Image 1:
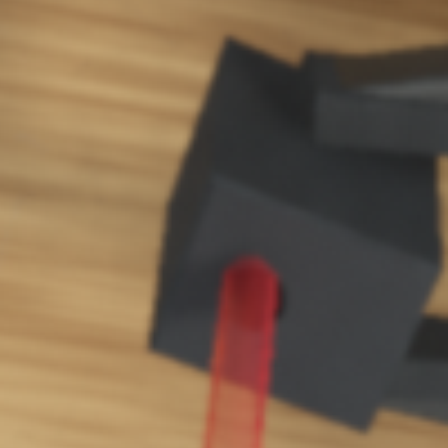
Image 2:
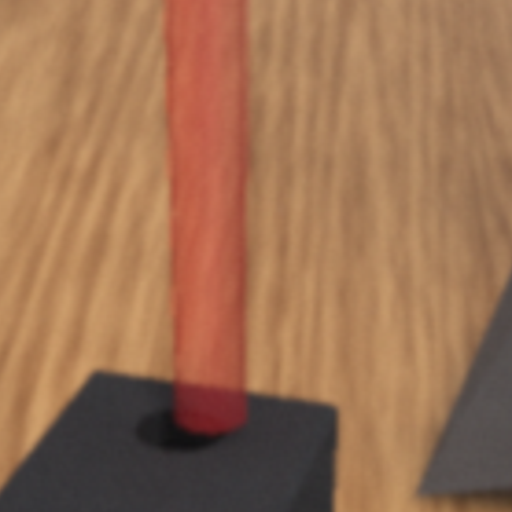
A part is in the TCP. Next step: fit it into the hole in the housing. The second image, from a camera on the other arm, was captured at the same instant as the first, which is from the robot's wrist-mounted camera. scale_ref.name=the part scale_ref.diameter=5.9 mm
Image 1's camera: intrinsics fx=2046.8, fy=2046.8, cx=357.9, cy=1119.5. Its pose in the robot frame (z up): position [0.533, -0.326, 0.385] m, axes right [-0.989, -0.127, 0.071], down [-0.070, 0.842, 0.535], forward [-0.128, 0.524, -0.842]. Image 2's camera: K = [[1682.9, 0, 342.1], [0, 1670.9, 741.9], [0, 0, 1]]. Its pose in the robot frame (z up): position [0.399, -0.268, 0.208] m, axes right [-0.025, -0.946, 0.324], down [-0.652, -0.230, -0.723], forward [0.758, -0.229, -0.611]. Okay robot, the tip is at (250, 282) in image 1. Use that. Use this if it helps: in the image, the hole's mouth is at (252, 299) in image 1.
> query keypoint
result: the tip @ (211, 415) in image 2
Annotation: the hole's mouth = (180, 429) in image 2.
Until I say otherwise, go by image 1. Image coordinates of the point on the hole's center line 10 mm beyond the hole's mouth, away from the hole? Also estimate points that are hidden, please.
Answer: (249, 342)

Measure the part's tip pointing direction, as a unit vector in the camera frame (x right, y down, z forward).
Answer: [0.02, -0.75, 0.66]

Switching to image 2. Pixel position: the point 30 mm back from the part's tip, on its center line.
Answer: (206, 36)

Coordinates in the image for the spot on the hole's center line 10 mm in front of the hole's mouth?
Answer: (178, 316)

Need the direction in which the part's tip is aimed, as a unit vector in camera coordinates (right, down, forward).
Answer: [-0.04, 0.79, 0.61]

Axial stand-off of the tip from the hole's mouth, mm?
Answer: 1.1 mm

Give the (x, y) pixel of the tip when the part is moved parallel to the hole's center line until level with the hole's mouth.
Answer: (211, 427)

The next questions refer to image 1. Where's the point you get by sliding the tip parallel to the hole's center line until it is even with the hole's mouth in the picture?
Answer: (250, 277)

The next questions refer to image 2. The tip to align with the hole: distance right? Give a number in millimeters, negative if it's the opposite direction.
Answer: -2.5

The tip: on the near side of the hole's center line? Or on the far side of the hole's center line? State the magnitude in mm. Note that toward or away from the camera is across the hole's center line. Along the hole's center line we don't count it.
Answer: far side, 0.3 mm

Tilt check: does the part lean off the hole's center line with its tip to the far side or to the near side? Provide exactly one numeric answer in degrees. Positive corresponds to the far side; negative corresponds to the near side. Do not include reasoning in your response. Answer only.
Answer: -1

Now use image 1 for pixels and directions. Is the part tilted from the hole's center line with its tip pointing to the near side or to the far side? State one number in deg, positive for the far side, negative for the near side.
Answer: 0
